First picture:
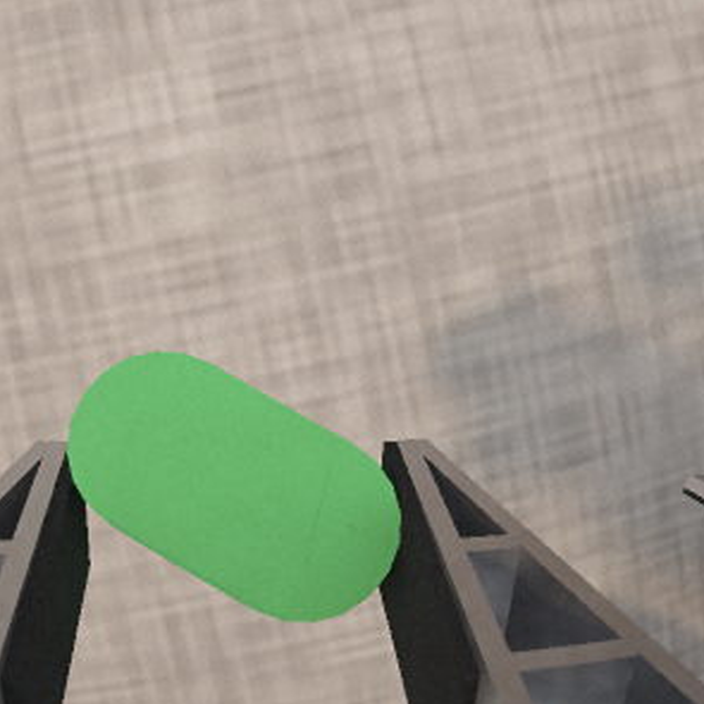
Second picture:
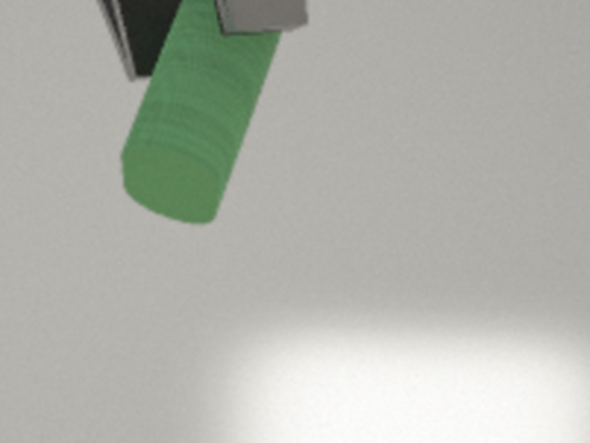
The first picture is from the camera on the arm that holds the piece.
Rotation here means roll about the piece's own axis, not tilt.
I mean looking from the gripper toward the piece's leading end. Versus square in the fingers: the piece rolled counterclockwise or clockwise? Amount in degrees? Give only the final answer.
30.9° clockwise
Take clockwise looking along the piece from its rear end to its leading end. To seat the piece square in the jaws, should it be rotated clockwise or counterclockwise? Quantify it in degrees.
30.9° counterclockwise
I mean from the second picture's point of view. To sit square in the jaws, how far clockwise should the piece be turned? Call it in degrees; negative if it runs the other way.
30.9
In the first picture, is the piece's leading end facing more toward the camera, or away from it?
Away
